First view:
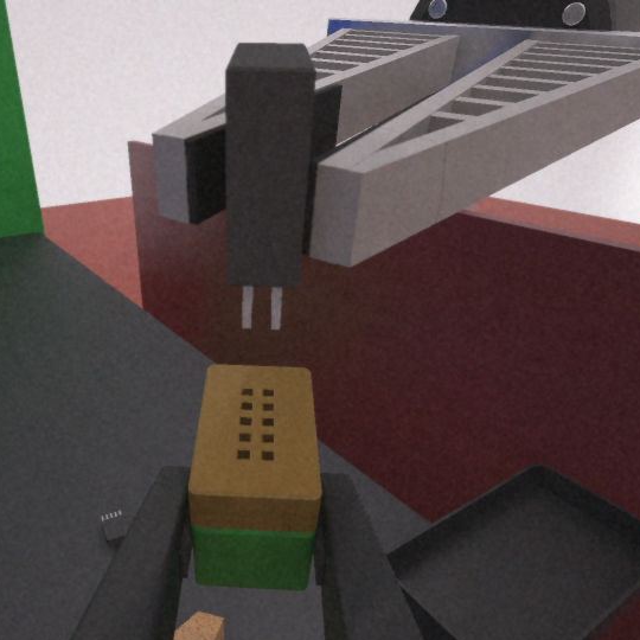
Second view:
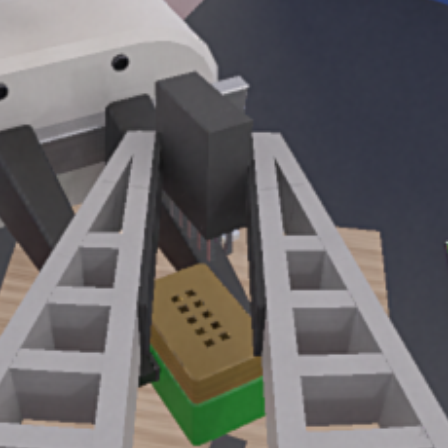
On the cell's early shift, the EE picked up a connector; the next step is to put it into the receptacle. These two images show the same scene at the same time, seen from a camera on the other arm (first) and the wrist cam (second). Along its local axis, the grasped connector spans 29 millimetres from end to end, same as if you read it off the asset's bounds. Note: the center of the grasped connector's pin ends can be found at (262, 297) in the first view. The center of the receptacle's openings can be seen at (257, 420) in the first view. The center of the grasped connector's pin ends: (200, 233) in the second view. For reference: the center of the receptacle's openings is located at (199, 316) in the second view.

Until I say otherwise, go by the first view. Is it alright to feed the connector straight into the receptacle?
Yes. It's lined up and straight, so guide it straight in.
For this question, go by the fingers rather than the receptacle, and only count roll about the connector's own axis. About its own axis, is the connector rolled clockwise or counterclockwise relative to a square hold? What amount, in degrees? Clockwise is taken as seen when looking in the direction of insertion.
counterclockwise, 30°
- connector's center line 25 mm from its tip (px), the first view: (269, 92)
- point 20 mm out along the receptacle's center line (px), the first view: (261, 312)
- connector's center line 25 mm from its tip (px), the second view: (201, 118)
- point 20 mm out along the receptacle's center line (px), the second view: (200, 242)
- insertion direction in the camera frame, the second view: [-0.02, 0.88, 0.48]
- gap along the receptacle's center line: 22.3 mm
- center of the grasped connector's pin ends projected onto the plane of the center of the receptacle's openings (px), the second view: (199, 317)
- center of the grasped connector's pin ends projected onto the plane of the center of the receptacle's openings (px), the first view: (257, 419)
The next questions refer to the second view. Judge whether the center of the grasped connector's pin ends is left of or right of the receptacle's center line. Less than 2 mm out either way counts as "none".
none
